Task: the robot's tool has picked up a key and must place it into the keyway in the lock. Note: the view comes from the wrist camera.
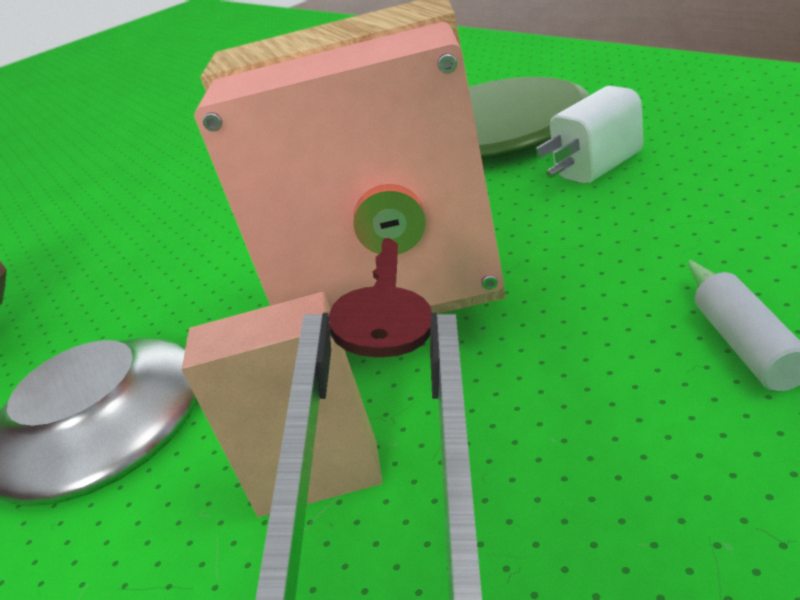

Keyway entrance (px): (389, 224)
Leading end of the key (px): (387, 241)
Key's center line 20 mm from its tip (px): (384, 280)
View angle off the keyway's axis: 27°
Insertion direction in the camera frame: [-0.05, -0.55, 0.83]
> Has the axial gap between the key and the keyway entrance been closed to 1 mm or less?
No
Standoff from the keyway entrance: 56.6 mm
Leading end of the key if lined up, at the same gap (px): (396, 310)
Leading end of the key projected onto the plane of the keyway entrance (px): (381, 163)
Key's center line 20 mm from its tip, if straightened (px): (389, 278)
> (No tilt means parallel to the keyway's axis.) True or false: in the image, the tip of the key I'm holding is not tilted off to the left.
True
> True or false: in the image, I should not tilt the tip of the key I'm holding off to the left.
False
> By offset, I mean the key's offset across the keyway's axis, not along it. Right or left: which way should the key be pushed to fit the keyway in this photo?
It should be pushed to the right.
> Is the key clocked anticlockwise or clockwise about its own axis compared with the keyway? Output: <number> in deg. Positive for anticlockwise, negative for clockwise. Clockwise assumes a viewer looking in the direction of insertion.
-13
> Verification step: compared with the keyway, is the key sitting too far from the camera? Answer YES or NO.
NO
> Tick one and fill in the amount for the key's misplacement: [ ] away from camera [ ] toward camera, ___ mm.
Toward camera, 23.7 mm
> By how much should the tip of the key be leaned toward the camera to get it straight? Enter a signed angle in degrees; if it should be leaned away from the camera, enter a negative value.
-2°
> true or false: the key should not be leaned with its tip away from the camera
false
